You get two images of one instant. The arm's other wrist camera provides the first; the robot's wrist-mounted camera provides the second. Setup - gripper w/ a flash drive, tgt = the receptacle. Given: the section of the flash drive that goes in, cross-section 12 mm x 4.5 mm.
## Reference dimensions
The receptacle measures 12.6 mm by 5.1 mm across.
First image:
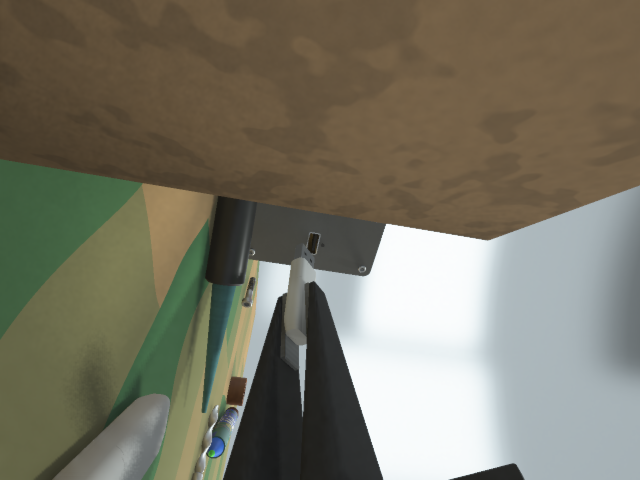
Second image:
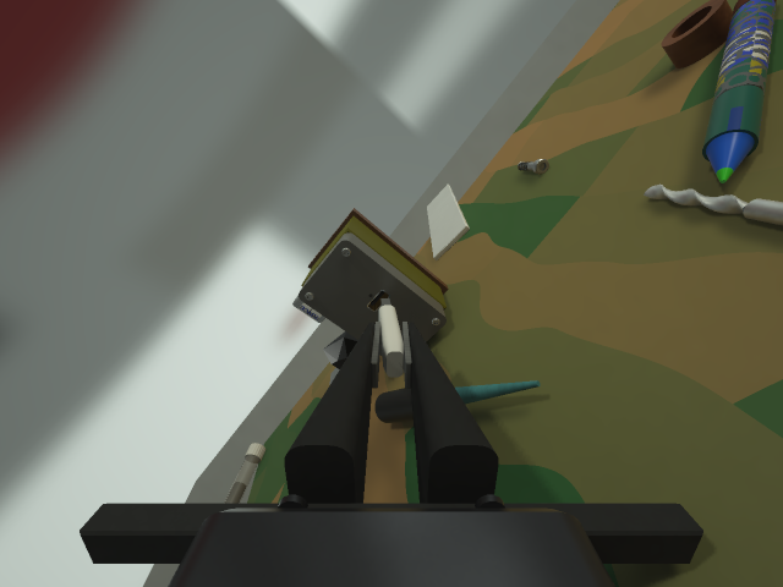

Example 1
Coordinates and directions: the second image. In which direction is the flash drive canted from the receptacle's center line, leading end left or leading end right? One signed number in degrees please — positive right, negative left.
-4.5

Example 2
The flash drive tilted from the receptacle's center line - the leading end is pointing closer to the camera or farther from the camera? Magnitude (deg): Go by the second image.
5.8° farther

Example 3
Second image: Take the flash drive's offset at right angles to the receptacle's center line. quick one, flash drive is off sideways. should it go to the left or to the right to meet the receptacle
to the left

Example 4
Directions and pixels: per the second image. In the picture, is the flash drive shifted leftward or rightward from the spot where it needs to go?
It's shifted rightward.

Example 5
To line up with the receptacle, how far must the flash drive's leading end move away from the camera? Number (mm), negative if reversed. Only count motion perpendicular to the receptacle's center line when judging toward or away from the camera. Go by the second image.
-0.9

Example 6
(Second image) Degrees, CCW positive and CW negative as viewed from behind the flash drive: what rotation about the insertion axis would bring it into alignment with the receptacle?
-40.6°

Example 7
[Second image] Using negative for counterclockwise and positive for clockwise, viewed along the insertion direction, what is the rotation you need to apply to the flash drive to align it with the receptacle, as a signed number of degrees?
+40.6°
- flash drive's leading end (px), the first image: (305, 251)
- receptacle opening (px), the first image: (312, 243)
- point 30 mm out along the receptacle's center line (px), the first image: (311, 278)
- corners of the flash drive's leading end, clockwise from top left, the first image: (295, 245), (302, 242), (314, 257), (307, 260)
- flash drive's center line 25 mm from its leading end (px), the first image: (302, 286)
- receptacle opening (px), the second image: (378, 301)
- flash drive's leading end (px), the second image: (385, 308)
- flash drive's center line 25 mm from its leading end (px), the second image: (389, 330)
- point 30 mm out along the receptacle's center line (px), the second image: (376, 331)
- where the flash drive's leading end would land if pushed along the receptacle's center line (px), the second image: (385, 302)
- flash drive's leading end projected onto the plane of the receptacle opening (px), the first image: (305, 245)

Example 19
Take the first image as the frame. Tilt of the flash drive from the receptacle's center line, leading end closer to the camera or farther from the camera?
closer

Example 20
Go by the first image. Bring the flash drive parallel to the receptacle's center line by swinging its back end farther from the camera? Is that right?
no
